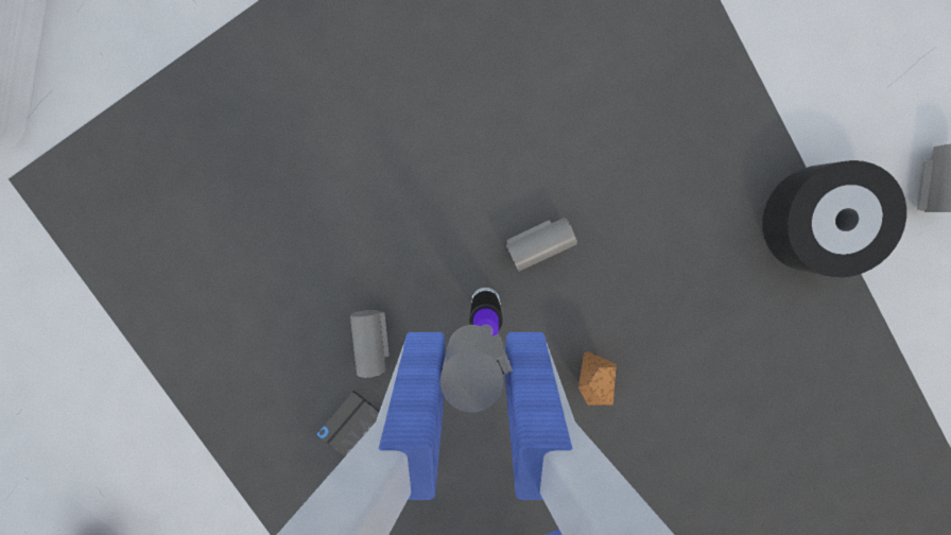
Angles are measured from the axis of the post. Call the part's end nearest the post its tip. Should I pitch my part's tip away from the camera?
No.
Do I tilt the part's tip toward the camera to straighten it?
Yes.
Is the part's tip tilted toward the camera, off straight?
No.
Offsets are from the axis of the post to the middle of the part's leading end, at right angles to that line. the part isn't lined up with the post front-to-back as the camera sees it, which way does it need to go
back, away from the camera
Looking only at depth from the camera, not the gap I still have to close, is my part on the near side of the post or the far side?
It's on the near side.
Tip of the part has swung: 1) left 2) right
1
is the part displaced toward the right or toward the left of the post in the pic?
toward the left
